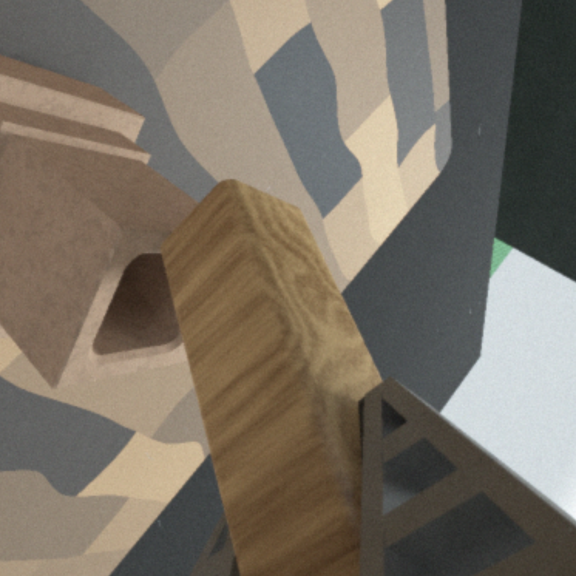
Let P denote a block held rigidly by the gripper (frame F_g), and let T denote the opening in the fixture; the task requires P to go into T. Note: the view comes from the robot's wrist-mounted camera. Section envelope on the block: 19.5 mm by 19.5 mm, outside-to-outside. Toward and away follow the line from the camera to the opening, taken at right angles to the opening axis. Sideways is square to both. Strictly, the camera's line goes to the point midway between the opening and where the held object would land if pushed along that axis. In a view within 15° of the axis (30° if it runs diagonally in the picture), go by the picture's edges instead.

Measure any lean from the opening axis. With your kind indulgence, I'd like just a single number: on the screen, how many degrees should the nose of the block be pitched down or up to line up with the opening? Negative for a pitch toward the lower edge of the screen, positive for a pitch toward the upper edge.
-26°
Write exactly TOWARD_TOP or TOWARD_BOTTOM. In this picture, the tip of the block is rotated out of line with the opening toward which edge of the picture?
TOWARD_TOP
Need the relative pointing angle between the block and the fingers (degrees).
30
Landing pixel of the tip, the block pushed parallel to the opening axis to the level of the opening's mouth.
[207, 211]
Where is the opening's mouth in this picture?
[160, 306]
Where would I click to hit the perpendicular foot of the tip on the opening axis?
[183, 327]
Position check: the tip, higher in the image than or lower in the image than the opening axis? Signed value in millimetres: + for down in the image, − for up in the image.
-19
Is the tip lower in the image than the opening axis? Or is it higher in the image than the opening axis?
higher
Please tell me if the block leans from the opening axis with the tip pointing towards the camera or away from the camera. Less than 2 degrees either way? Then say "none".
away
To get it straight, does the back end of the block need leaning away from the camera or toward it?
Away from the camera
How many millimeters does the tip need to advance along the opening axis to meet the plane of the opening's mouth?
7 mm
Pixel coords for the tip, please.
[233, 229]
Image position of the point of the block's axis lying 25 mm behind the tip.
[276, 350]
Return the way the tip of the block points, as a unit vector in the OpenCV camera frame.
[-0.36, -0.72, 0.59]
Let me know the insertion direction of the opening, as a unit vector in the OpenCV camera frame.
[-0.74, -0.48, 0.47]
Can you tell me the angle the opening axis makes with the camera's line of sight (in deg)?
54
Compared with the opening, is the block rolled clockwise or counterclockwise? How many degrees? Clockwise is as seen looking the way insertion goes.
3 degrees clockwise
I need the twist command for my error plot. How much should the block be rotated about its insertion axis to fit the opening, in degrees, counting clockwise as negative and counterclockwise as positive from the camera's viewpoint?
3°
